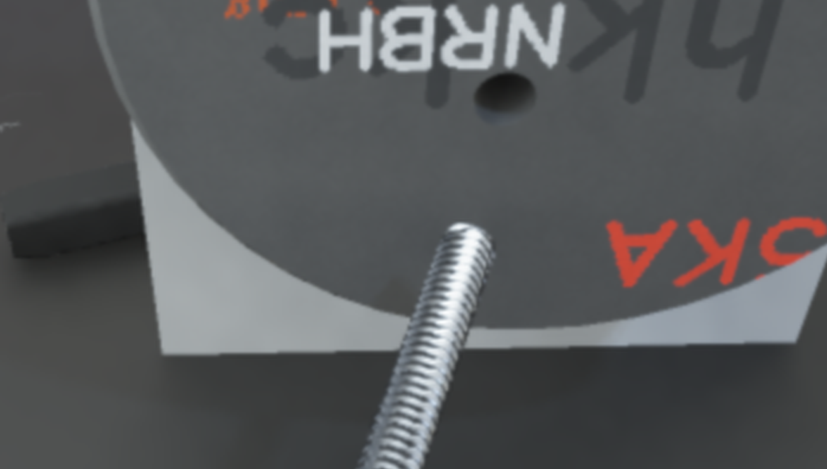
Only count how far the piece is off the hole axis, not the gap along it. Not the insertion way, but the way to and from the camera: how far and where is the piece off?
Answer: 13.0 mm too far from the camera

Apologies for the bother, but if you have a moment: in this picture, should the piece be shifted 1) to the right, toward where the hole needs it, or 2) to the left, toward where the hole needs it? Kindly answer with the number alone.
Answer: 1

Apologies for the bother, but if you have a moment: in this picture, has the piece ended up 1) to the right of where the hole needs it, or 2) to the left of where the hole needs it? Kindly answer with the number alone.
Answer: 2

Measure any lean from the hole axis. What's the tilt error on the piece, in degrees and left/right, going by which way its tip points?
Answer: 20° right

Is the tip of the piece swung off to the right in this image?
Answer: Yes.

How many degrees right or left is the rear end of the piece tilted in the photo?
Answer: 20° left.
